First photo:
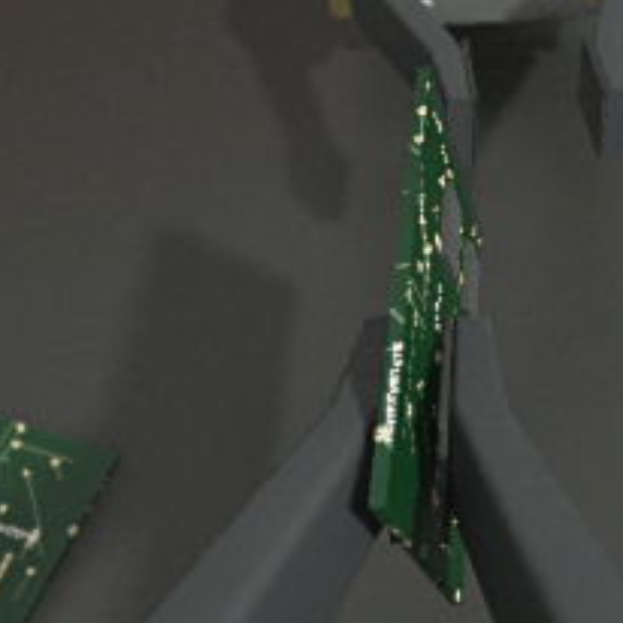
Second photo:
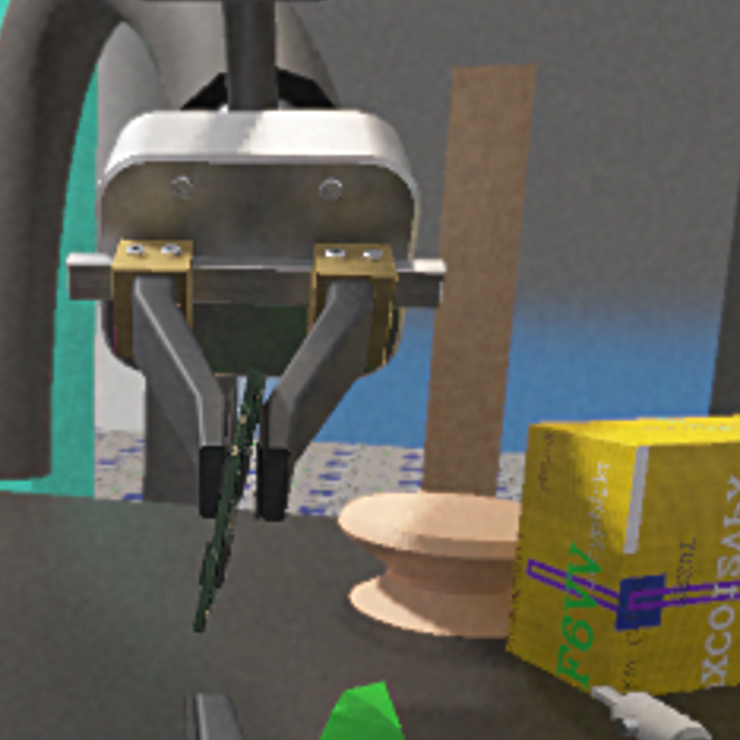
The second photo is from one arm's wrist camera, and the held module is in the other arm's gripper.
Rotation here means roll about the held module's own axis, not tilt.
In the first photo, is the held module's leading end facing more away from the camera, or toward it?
Away

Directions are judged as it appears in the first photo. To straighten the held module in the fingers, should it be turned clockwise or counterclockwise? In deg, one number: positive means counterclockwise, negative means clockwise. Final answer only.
-10

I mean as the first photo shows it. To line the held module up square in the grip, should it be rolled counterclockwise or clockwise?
Clockwise
